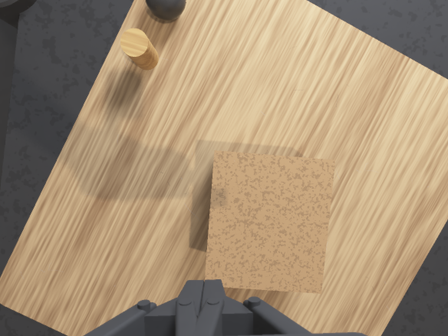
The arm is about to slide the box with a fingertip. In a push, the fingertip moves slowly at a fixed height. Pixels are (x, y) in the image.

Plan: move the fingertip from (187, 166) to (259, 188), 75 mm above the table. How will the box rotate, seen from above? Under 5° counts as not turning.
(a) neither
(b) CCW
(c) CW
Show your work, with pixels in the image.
In the image, it goes mostly right.
The center of mass is at (262, 213). Projected to the push's height, it's at (266, 219).
The push's line passes above the center of mass.
Pushing right, above the center of mass, turns it clockwise.
Answer: c
